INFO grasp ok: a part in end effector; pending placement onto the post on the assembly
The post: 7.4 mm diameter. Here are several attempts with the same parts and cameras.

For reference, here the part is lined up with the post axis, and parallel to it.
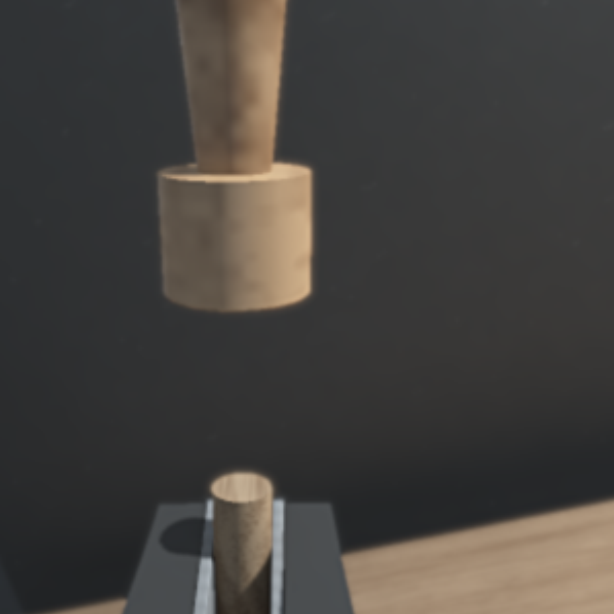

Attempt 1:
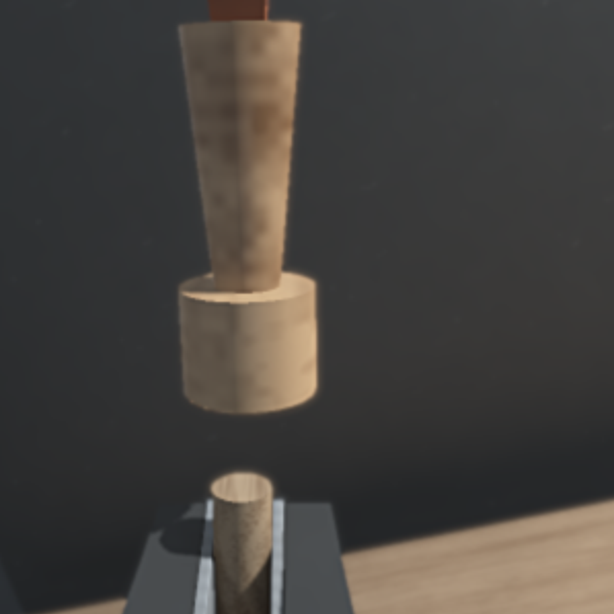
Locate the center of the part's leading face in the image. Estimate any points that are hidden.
[250, 390]
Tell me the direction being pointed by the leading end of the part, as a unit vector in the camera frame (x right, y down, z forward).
[0.02, 0.95, 0.30]
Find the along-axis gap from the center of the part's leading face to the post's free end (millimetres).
10 mm

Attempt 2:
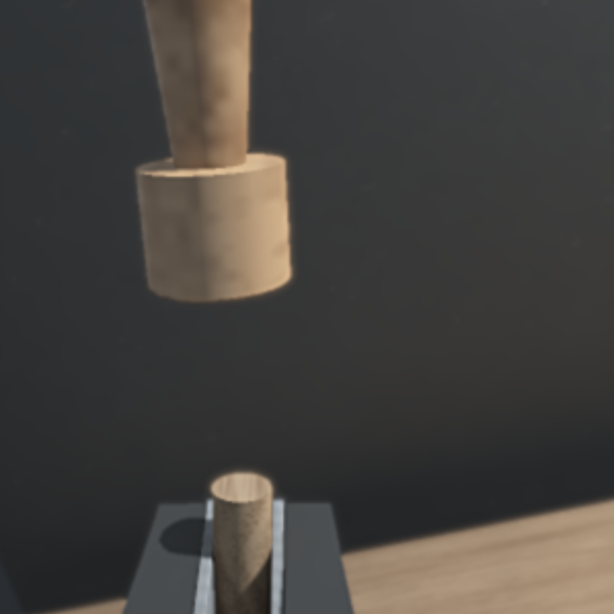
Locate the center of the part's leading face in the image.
[219, 281]
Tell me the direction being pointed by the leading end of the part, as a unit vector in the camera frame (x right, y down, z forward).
[0.05, 0.93, 0.35]
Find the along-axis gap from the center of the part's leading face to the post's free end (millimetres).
25 mm
